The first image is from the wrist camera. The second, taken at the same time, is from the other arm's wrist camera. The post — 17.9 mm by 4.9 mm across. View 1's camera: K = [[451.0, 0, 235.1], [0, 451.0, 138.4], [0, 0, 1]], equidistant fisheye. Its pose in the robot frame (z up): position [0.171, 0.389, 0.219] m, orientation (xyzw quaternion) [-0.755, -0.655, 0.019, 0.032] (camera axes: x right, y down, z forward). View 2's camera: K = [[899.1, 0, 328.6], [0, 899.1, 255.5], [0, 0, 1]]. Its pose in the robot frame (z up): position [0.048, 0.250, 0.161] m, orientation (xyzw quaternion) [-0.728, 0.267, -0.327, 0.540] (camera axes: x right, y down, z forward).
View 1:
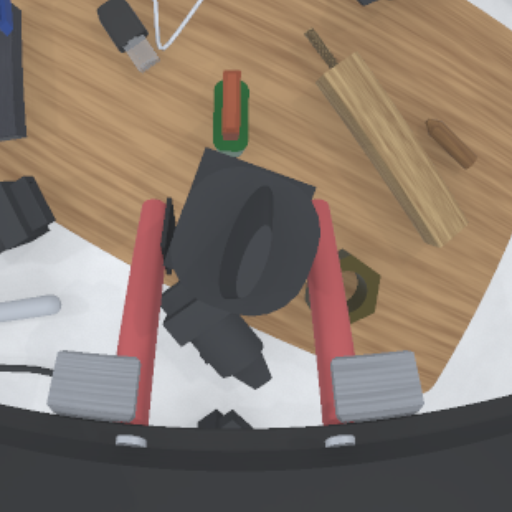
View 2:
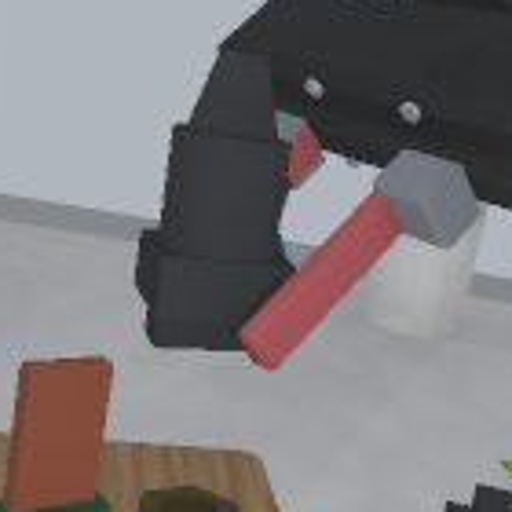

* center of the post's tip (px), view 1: (231, 100)
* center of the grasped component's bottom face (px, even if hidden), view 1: (236, 218)
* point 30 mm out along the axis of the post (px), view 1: (232, 78)
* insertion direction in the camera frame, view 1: [-0.01, 0.07, 1.00]
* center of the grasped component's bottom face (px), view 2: (202, 342)
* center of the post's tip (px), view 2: (68, 360)
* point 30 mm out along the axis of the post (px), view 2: (88, 214)
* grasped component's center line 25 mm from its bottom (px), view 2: (218, 233)
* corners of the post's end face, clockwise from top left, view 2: (22, 359), (103, 354), (113, 361), (30, 367)
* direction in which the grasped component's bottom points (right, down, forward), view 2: [-0.17, 0.97, 0.20]
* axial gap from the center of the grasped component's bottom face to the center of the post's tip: 1 mm
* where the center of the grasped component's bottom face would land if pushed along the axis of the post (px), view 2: (201, 347)
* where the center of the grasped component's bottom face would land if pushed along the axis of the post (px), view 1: (236, 217)
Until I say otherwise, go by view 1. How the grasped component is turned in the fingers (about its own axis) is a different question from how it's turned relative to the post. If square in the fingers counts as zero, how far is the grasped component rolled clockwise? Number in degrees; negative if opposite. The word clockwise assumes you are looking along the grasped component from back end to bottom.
20
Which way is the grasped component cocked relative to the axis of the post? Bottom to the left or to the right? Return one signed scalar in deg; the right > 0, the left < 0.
-1
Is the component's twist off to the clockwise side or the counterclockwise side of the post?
clockwise
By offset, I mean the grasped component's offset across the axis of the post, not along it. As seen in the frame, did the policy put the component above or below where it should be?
Below
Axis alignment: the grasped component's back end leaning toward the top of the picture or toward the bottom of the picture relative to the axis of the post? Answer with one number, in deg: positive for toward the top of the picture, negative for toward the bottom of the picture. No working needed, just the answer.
1
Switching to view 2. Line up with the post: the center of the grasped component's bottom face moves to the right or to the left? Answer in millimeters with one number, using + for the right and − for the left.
-27
